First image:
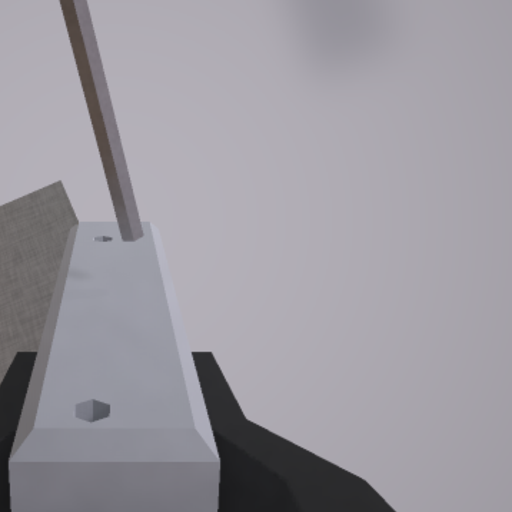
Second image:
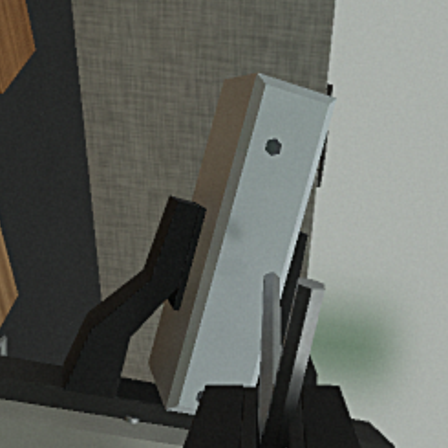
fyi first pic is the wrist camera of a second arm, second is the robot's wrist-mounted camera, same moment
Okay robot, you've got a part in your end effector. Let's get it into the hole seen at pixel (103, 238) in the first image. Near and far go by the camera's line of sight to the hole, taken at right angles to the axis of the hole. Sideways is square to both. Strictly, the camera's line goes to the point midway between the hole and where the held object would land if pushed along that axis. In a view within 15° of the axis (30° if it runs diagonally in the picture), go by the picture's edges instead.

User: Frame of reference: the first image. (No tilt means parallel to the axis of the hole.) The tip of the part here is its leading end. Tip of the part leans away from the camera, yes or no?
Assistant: Yes

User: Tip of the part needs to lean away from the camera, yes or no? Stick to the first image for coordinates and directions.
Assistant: No

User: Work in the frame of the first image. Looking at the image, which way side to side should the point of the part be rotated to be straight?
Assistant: Left

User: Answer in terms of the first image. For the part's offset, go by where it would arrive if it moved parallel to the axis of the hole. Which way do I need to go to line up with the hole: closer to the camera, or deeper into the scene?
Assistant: Deeper into the scene.

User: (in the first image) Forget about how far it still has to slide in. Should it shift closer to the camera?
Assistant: No

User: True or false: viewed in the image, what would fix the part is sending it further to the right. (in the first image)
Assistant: False
